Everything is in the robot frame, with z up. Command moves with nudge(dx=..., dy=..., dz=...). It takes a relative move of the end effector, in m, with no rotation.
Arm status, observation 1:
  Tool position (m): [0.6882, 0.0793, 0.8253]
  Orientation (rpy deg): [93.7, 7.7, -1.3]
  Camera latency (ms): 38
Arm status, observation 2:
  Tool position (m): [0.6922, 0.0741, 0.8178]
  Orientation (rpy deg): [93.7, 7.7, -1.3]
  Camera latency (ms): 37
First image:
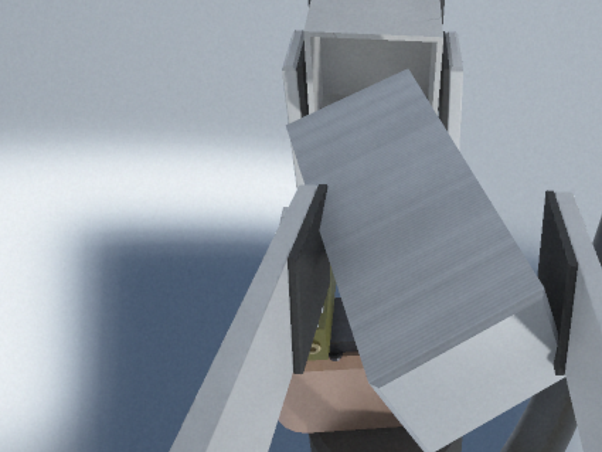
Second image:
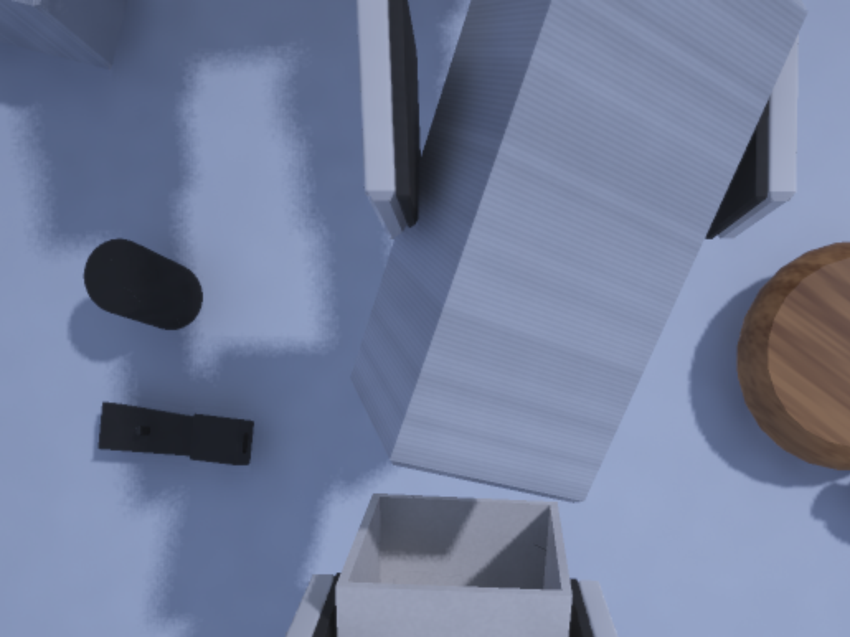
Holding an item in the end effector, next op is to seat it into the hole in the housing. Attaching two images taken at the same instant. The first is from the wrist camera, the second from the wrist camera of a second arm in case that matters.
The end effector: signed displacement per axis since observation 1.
[0.0040, -0.0052, -0.0075]
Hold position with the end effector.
nudge(dx=0.0000, dy=0.0000, dz=0.0000)
